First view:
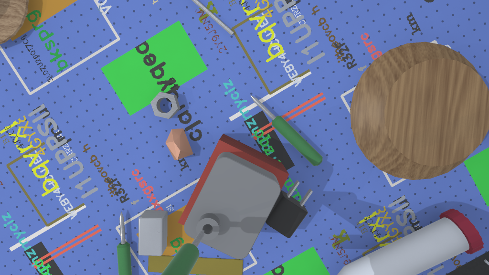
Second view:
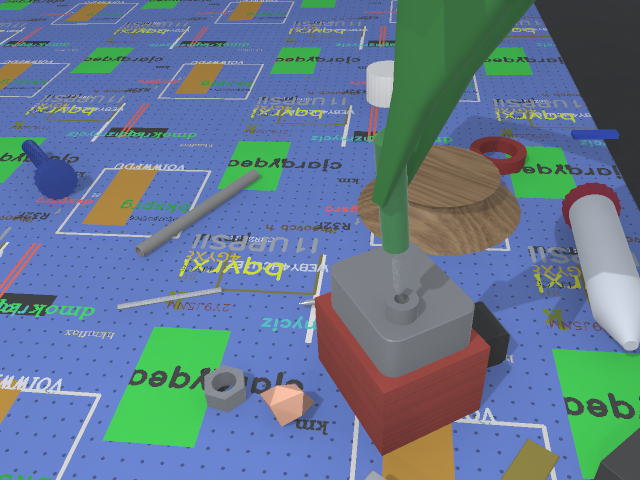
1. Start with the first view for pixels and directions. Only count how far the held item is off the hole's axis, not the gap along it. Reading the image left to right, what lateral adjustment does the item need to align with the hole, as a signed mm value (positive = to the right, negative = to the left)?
+2 mm

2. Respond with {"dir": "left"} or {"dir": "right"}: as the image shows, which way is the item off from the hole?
{"dir": "left"}

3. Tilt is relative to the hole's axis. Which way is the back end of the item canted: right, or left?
It's canted left.

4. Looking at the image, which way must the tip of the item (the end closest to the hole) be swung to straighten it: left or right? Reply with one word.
left

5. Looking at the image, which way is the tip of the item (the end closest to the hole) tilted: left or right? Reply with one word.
right
